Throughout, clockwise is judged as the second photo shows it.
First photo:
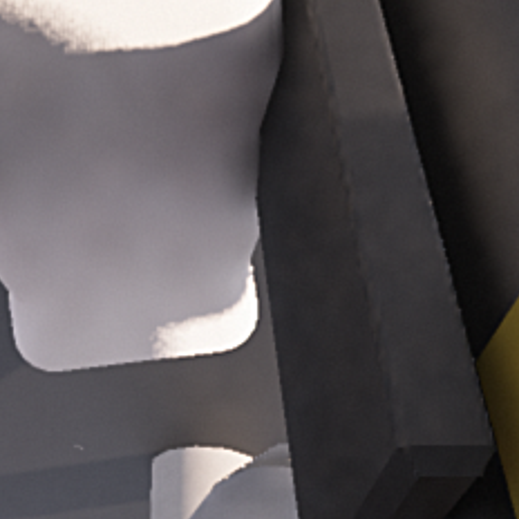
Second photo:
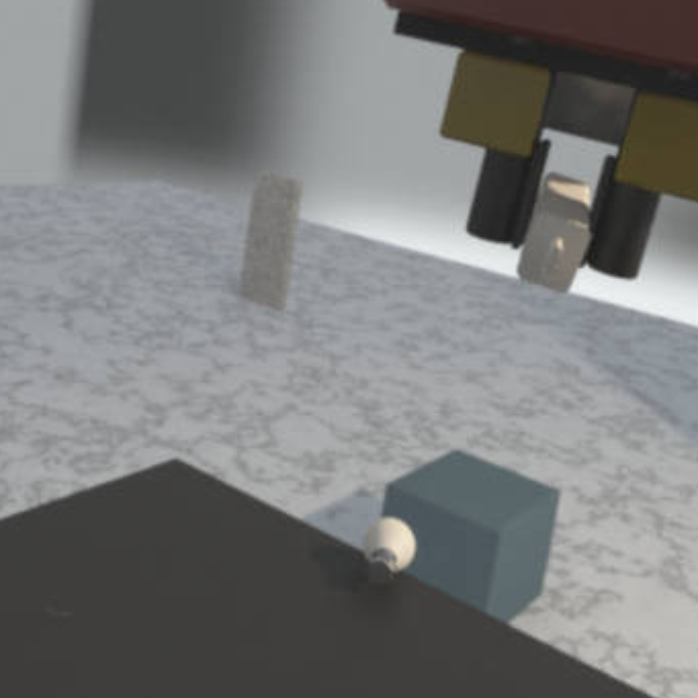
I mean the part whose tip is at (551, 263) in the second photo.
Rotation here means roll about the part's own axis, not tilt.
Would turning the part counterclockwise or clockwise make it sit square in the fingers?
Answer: counterclockwise
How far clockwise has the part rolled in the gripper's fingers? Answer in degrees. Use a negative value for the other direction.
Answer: 5
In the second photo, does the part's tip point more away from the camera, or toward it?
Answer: toward
